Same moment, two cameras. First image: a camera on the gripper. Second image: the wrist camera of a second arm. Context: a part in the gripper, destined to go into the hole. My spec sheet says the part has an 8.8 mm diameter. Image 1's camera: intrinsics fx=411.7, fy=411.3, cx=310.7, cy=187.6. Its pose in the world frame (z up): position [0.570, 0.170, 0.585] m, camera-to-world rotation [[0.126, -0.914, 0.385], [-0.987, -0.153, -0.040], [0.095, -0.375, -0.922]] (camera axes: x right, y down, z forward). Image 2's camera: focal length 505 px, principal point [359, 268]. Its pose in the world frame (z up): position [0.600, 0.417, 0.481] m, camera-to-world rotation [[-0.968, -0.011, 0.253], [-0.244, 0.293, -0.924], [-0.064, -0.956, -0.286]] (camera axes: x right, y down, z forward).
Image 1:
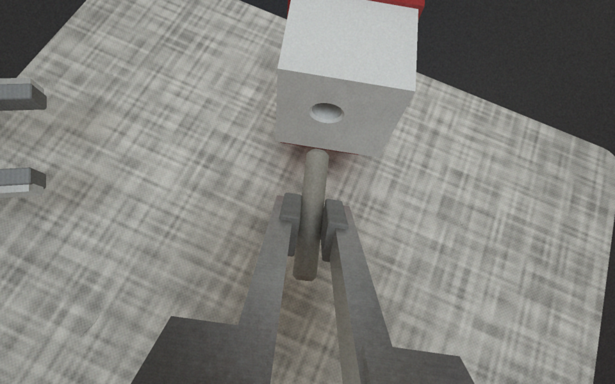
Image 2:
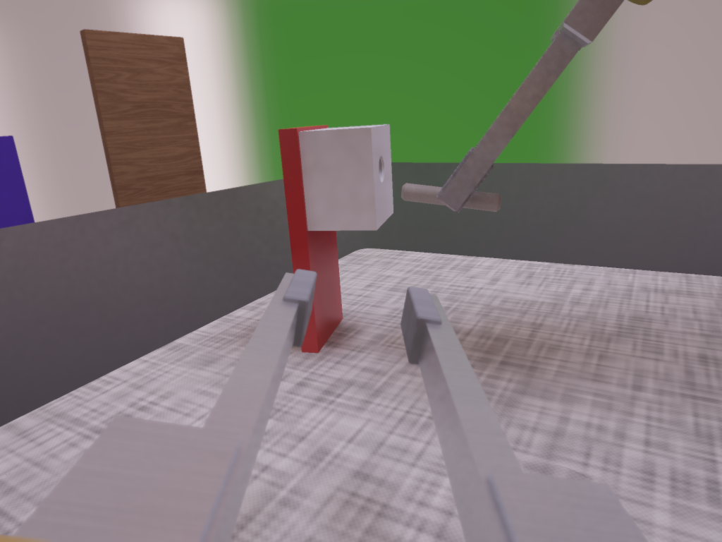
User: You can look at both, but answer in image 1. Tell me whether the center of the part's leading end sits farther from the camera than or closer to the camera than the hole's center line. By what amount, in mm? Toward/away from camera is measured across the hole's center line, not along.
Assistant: farther, 11.5 mm
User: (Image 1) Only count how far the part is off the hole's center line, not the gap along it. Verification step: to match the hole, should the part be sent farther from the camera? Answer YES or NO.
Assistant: NO
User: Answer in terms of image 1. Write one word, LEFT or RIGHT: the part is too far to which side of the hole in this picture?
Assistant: LEFT
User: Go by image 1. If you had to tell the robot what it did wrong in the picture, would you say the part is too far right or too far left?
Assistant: I'd say it's too far left.
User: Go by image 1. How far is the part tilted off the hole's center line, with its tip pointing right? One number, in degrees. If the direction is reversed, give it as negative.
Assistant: -1
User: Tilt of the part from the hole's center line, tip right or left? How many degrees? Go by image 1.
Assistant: left, 1°
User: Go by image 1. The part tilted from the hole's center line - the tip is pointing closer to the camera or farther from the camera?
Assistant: closer
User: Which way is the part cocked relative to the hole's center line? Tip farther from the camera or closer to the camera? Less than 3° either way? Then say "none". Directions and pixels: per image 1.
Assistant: closer
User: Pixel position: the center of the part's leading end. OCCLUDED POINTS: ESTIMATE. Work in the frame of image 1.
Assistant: [318, 151]
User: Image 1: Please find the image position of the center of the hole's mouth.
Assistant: [326, 113]
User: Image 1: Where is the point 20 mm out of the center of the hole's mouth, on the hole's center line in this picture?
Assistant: [320, 161]
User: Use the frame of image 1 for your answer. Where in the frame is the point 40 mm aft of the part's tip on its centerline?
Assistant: [306, 255]
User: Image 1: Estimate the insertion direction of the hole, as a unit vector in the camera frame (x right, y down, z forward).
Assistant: [0.13, -0.91, 0.38]
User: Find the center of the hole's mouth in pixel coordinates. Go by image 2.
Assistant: [381, 169]
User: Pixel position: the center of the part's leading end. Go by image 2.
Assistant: [402, 191]
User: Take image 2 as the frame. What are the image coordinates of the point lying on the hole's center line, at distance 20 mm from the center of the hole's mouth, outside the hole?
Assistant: [420, 167]
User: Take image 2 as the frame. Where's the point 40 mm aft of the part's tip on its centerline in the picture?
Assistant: [482, 201]
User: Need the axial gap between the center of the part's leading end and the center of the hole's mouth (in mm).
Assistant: 10.1 mm
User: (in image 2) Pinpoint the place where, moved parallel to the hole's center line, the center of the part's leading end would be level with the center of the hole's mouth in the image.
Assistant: [382, 192]
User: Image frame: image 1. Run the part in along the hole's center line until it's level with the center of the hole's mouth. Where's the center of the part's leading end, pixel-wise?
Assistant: [321, 128]
